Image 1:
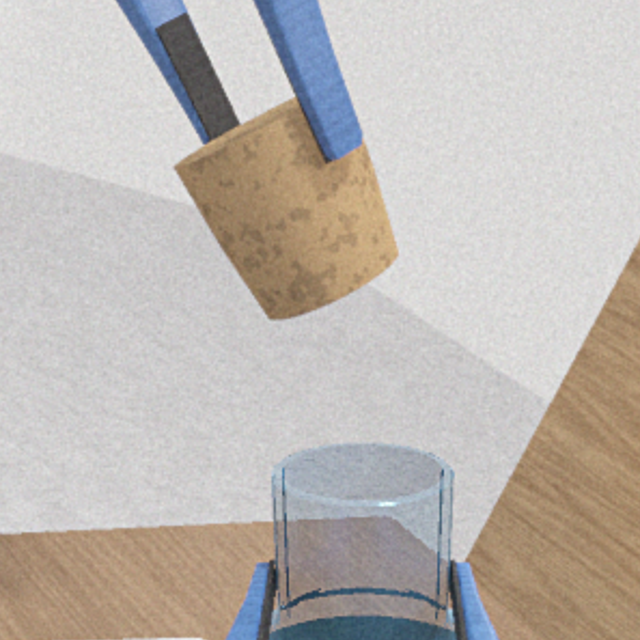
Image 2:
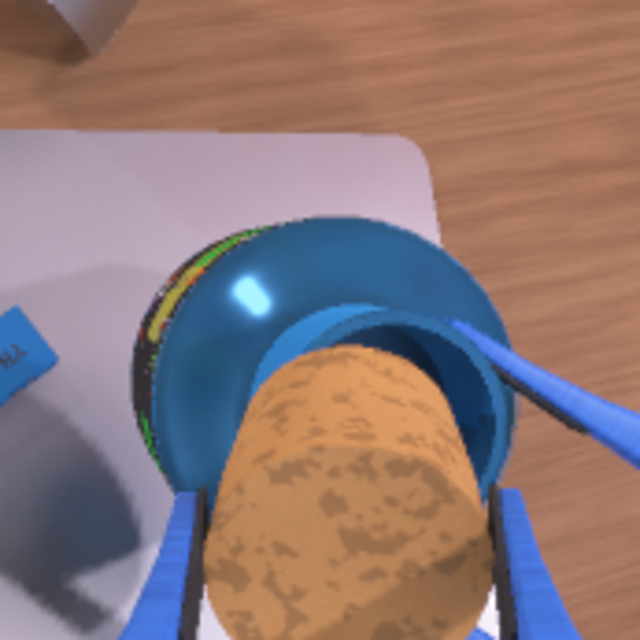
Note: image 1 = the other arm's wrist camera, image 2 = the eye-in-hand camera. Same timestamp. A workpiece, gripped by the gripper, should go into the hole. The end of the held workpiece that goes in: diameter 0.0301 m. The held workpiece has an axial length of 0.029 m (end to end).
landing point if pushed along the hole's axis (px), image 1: (334, 451)
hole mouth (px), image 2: (392, 430)
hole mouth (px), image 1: (362, 470)
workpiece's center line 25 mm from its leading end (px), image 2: (348, 551)
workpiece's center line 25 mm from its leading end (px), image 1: (268, 147)
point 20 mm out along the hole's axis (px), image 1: (362, 364)
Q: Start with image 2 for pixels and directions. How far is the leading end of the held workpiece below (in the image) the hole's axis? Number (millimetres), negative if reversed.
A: -1.4
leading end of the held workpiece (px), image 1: (332, 283)
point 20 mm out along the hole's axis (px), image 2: (423, 444)
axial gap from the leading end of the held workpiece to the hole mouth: 32.0 mm
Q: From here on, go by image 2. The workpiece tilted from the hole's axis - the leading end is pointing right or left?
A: right
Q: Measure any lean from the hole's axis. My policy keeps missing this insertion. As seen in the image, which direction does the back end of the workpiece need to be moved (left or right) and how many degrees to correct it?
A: Right, 9 degrees
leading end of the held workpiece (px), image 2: (348, 443)
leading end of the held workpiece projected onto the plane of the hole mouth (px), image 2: (308, 421)
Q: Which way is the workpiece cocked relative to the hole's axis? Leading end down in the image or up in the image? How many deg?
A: up, 23°
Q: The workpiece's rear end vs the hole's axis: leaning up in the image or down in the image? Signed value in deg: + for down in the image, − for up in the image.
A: 23
